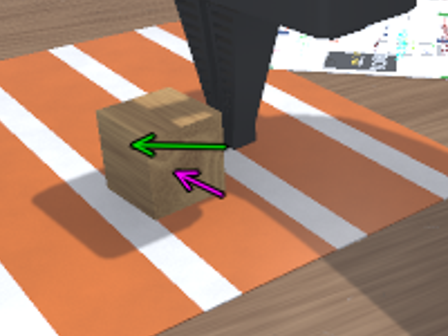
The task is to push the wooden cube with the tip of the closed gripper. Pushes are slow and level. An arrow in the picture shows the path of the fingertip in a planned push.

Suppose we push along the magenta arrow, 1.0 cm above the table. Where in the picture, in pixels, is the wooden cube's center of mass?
[162, 151]

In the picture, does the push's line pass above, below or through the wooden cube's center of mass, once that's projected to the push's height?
Through it

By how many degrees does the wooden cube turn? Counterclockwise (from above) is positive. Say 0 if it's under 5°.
0
